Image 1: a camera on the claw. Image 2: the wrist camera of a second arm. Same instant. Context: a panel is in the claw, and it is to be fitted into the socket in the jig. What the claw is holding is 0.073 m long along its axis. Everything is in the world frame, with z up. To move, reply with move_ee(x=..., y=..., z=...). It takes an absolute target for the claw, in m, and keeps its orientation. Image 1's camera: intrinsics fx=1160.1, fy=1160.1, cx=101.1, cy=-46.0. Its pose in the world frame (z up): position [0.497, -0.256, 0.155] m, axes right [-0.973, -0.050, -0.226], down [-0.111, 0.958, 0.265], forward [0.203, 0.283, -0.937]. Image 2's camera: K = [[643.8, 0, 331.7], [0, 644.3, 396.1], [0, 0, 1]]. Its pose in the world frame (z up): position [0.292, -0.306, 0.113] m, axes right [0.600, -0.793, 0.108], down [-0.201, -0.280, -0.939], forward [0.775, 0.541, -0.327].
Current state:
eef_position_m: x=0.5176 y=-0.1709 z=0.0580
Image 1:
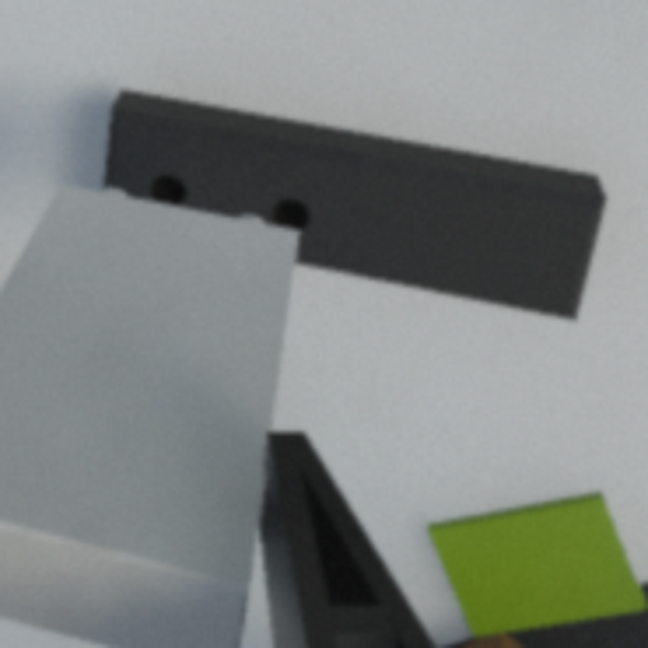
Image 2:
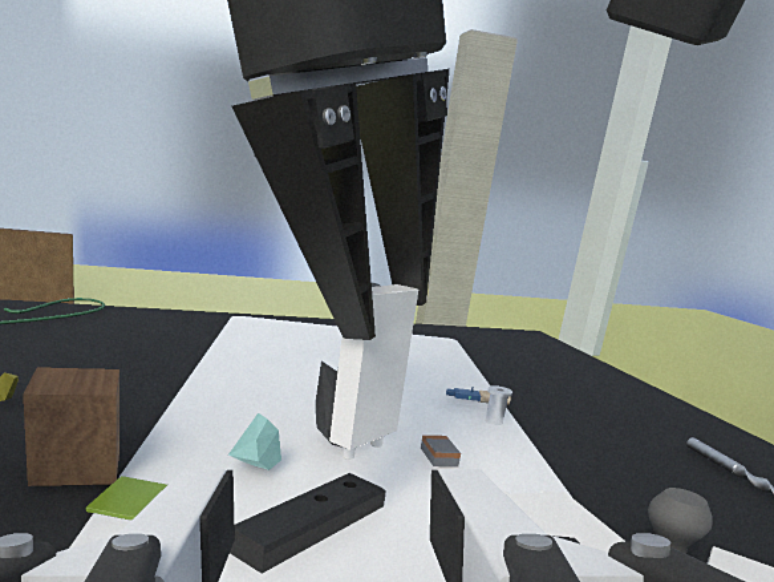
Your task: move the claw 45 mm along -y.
move_ee(x=0.5176, y=-0.2159, z=0.0580)
